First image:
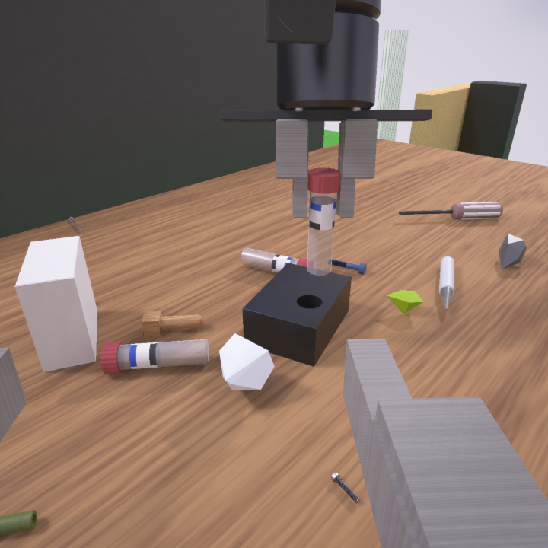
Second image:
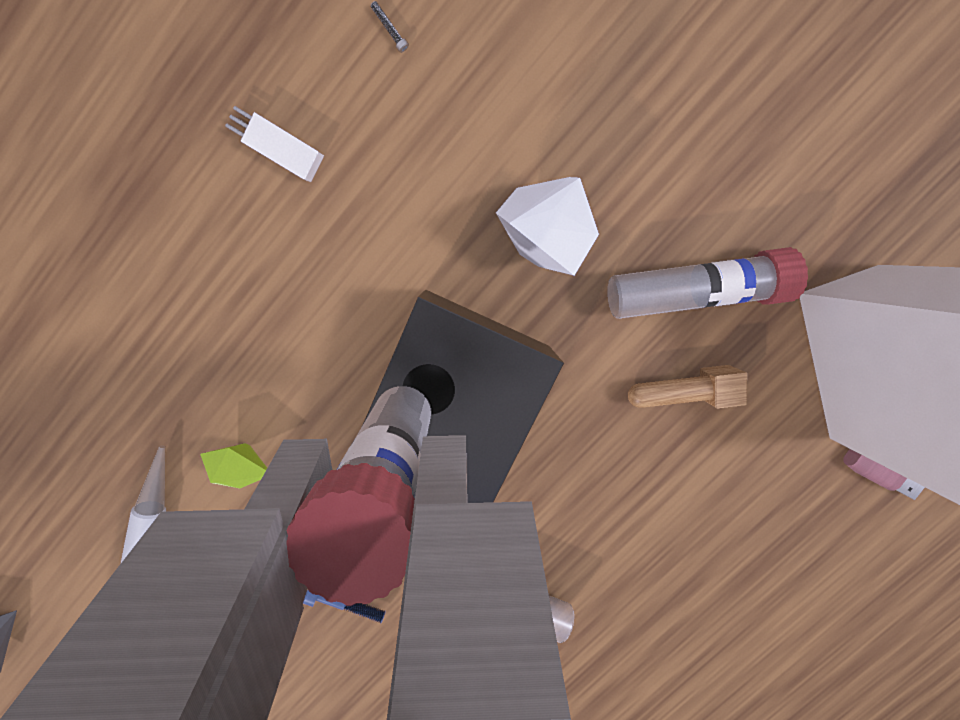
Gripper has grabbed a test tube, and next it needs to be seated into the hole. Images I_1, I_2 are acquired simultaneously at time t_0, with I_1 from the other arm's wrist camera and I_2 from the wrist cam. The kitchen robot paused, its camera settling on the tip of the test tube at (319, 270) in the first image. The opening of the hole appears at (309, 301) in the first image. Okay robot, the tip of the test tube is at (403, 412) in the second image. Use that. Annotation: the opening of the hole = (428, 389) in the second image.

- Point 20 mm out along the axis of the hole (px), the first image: (310, 278)
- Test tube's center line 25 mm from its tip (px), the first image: (320, 238)
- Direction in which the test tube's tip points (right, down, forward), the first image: [0.00, 0.87, 0.48]
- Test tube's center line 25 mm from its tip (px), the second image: (391, 443)
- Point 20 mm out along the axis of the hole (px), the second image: (424, 406)
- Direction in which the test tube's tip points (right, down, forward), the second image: [-0.03, -0.22, 0.98]
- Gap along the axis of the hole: 26.5 mm
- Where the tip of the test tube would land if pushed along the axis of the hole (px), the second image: (412, 388)
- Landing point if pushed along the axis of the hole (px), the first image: (317, 302)
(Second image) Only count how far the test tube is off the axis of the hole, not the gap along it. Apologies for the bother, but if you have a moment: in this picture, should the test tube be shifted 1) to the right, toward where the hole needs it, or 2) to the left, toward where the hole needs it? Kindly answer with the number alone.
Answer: 1
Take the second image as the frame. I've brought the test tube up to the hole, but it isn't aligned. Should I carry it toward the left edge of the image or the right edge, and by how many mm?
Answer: The right edge, 5.8 mm
